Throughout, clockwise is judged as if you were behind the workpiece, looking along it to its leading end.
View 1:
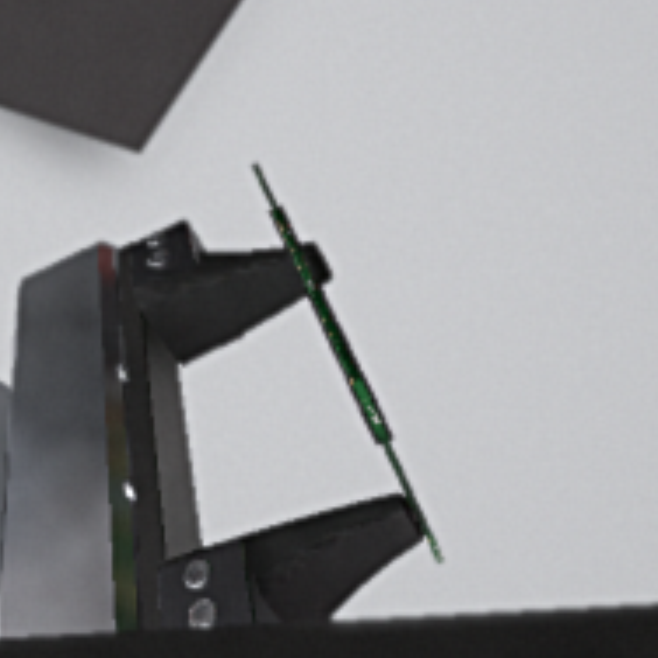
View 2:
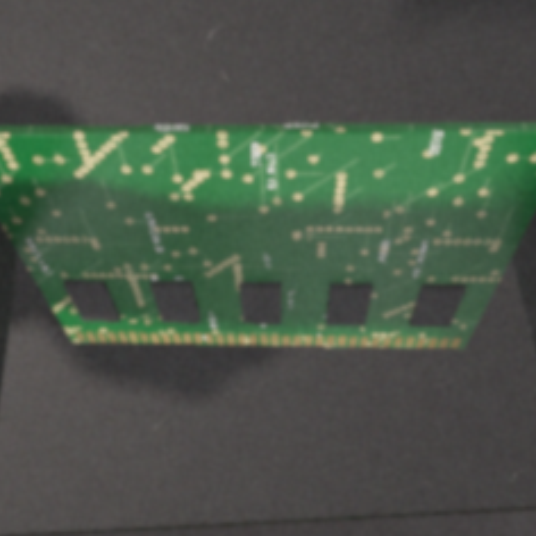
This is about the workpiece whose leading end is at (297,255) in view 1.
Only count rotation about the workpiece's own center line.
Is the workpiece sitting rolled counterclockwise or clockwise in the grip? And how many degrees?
clockwise, 5°

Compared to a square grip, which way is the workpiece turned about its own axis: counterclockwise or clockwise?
clockwise
